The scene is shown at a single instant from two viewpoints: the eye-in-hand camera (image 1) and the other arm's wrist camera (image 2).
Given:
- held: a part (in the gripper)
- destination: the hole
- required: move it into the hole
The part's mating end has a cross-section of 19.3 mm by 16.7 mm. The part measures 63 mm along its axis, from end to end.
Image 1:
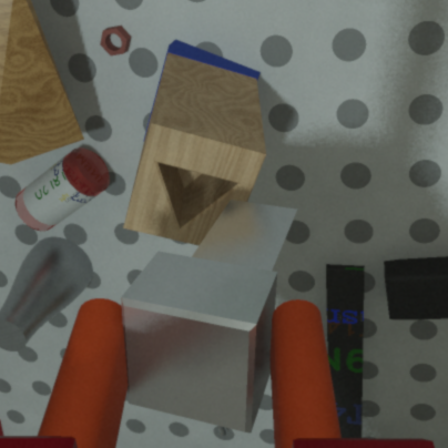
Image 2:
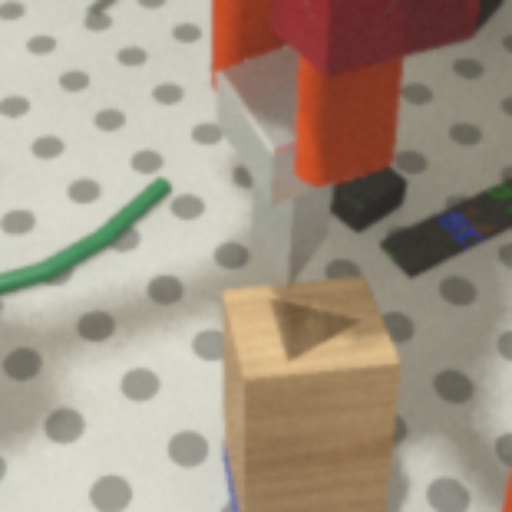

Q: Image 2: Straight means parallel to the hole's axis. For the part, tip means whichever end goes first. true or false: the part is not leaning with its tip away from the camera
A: false
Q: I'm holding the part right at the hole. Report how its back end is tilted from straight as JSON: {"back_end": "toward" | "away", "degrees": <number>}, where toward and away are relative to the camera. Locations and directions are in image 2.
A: {"back_end": "toward", "degrees": 19.2}
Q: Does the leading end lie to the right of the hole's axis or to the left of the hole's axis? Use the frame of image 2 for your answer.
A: left
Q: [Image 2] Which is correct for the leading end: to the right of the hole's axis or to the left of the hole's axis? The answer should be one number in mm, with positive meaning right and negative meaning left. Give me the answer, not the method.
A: -5.2
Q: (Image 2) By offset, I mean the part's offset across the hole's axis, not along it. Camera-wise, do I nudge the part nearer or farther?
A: nearer
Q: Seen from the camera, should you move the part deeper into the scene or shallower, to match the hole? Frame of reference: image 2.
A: Shallower
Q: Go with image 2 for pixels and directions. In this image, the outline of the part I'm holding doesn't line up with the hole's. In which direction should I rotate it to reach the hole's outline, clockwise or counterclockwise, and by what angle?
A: Clockwise, 17.4°.
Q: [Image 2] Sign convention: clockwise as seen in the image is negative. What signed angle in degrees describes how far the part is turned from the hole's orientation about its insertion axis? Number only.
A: 17.4
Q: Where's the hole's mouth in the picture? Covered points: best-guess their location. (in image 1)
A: [191, 193]
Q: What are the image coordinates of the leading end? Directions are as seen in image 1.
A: [262, 221]
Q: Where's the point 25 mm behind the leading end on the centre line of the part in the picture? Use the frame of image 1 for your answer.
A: [239, 266]
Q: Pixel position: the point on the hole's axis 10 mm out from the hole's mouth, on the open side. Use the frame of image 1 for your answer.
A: [190, 213]
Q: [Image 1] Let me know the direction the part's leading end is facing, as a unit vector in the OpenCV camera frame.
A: [0.27, -0.38, 0.88]
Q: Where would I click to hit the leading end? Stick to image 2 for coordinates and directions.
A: [289, 252]
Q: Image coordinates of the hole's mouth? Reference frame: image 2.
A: [307, 323]
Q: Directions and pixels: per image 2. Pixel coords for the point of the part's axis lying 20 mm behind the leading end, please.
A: [291, 206]
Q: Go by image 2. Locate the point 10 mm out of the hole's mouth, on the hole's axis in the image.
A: [309, 291]
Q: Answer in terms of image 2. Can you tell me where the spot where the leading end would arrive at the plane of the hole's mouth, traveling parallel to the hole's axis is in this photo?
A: [288, 270]
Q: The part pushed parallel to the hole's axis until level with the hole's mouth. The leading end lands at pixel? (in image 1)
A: [261, 209]
